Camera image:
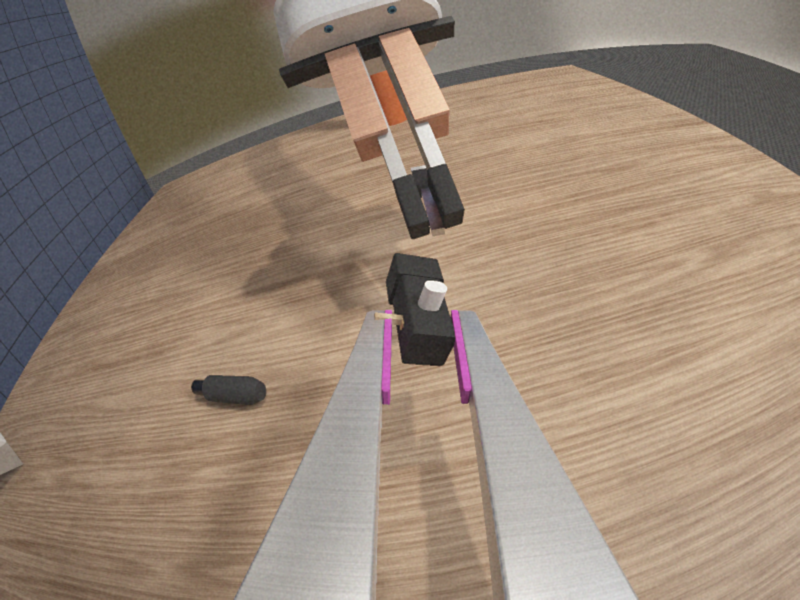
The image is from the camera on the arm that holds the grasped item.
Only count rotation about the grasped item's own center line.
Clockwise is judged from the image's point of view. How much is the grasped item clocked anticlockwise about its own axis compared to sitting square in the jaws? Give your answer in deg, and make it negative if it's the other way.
-15
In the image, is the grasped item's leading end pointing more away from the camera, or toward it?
away
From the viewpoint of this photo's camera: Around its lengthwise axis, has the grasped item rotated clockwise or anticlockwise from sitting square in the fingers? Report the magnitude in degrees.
15° clockwise
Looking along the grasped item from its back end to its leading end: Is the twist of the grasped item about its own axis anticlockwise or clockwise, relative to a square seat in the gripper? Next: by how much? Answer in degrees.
15° clockwise
